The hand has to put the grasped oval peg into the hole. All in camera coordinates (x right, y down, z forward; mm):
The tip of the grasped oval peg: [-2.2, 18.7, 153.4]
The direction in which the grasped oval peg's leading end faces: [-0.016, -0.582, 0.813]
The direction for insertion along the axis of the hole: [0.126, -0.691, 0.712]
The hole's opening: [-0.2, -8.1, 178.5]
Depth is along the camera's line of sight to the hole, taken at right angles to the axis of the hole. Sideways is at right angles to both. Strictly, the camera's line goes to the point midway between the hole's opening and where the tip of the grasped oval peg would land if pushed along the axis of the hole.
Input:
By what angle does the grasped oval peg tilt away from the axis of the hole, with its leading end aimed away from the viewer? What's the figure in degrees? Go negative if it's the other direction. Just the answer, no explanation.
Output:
9.6
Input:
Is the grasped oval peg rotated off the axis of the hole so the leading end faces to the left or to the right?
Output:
Left
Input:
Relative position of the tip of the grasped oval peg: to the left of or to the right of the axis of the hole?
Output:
Right
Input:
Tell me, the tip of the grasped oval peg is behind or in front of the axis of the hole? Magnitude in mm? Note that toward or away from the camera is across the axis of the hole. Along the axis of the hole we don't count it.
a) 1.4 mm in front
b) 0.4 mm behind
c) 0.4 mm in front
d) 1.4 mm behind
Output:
d
